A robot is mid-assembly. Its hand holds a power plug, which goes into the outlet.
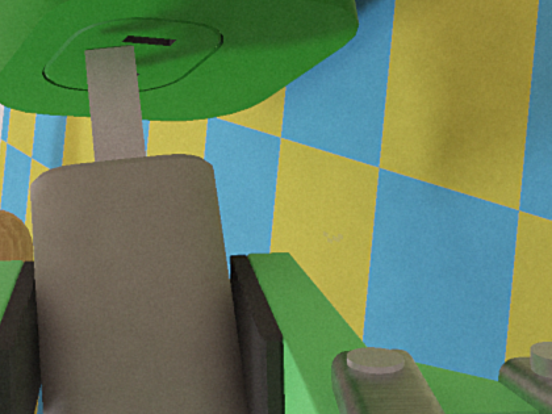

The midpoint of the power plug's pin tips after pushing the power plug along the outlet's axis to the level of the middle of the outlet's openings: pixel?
x=109, y=52
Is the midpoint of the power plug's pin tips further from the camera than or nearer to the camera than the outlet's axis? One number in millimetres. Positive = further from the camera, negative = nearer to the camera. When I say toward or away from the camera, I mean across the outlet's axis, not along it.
-2.8
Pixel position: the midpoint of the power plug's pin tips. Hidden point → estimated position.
x=110, y=67
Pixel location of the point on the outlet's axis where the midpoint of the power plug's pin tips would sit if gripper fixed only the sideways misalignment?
x=132, y=72
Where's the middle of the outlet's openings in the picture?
x=131, y=58
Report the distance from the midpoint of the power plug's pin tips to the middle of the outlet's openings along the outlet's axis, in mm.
2.1 mm
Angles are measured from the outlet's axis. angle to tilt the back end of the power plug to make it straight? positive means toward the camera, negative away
-1.9°
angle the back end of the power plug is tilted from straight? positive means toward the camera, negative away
+1.9°
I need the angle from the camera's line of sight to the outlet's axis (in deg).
68.6°
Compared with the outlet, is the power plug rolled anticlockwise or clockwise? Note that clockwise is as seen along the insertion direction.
Anticlockwise
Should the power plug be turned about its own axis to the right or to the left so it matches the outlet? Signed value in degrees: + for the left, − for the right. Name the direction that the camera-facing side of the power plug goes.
-22.7
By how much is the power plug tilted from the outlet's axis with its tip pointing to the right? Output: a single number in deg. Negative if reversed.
-1.5
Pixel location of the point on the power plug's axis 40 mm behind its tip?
x=142, y=381
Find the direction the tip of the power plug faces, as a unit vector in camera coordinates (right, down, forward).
[-0.11, -0.89, 0.45]
